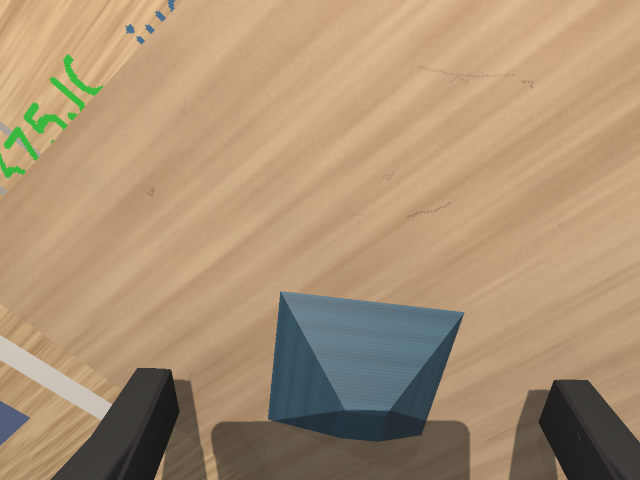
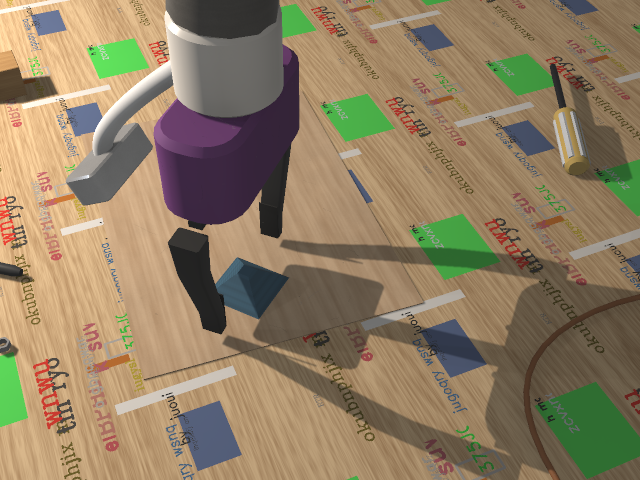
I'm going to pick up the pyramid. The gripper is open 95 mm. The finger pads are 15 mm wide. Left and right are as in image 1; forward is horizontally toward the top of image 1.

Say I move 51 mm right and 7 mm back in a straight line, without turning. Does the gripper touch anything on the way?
Yes.
